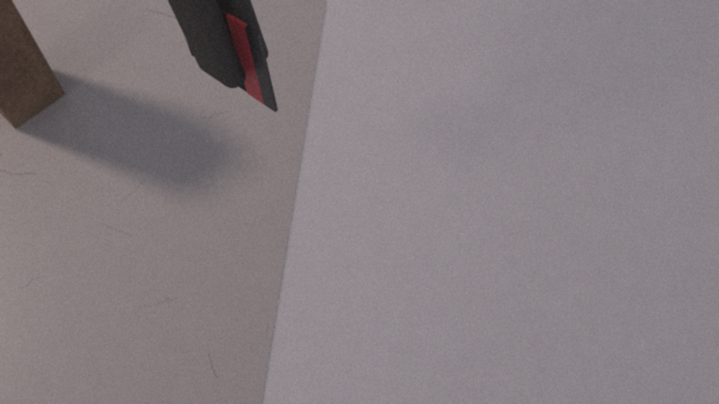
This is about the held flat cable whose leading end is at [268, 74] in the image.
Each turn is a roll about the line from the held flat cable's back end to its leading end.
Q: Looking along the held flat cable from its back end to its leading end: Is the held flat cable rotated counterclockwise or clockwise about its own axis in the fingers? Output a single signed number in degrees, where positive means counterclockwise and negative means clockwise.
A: 5.6
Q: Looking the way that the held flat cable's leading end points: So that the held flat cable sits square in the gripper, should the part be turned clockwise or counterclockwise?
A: Clockwise
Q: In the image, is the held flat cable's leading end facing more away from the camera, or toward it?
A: Toward
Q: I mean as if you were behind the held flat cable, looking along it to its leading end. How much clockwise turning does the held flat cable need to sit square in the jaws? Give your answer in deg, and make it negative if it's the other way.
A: 5.6
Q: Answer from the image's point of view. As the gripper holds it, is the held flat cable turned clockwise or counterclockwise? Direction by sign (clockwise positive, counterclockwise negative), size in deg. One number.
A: 5.6
